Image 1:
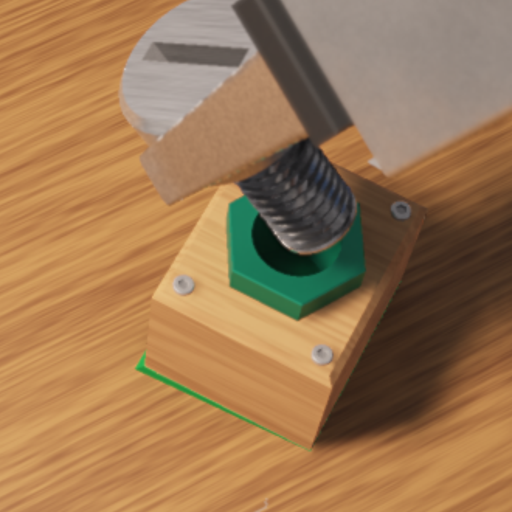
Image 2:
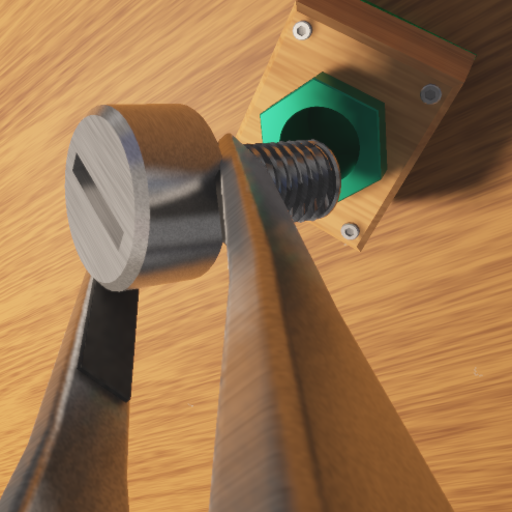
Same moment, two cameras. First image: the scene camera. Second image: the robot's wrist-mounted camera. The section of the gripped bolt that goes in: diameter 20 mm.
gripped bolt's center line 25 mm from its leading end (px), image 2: [231, 187]

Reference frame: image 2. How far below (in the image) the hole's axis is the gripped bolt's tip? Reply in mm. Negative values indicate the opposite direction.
3.6

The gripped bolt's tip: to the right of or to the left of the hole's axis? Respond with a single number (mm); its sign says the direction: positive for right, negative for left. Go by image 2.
3.5

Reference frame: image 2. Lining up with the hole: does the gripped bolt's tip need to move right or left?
left
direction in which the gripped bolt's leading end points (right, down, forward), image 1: [0.47, 0.54, 0.70]
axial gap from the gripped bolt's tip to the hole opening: 15.3 mm

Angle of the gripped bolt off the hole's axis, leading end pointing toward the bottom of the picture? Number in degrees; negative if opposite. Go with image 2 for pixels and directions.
6.8

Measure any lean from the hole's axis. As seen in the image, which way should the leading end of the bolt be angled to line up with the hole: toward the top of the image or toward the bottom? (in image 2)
top
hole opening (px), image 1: [297, 235]
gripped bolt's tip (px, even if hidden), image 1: [319, 219]
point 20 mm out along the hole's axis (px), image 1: [307, 193]
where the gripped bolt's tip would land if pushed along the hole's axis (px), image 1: [310, 251]
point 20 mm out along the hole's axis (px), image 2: [296, 169]
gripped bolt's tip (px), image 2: [314, 179]
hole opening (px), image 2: [318, 146]
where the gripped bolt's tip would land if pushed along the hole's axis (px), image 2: [330, 161]
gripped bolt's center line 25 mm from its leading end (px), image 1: [269, 153]

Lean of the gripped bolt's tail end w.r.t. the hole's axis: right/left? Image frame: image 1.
left

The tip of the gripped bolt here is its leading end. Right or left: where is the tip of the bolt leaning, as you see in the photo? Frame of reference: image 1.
right
